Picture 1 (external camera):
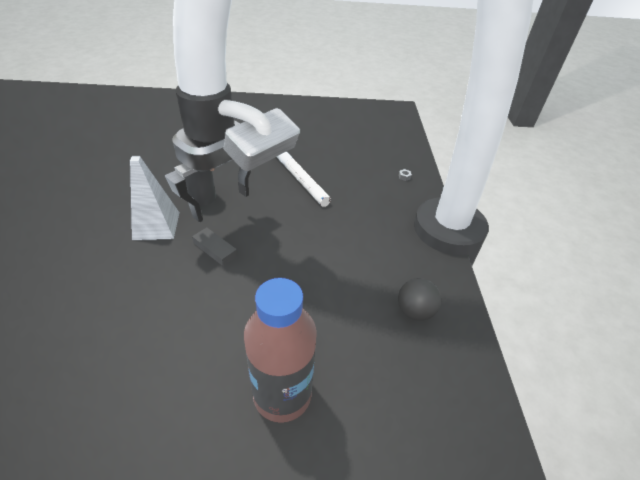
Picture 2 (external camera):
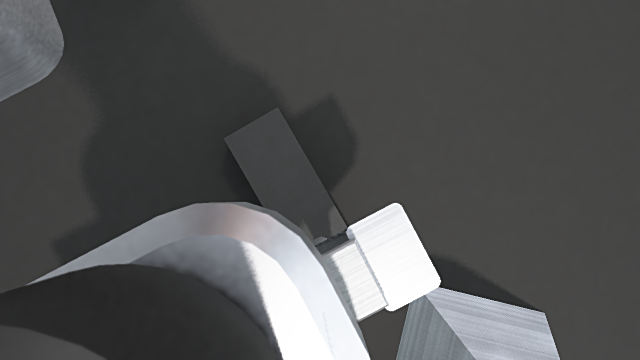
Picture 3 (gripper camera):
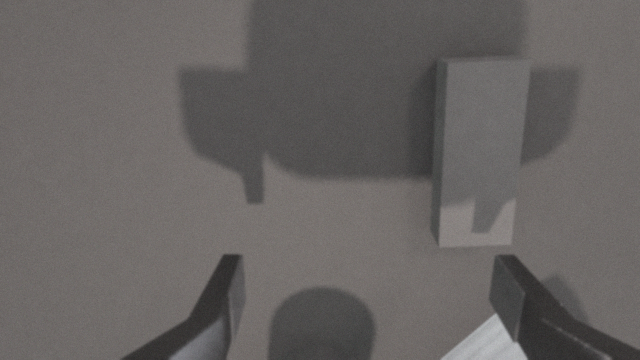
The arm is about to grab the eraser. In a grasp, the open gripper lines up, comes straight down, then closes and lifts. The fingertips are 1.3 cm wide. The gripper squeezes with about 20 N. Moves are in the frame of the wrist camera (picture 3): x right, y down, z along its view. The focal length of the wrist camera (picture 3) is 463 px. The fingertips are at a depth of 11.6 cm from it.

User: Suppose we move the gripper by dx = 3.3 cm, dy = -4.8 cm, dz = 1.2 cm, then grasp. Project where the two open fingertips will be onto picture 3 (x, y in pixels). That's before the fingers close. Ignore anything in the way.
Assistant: (371, 93) and (596, 93)

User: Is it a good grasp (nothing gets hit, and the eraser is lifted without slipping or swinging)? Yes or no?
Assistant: Yes
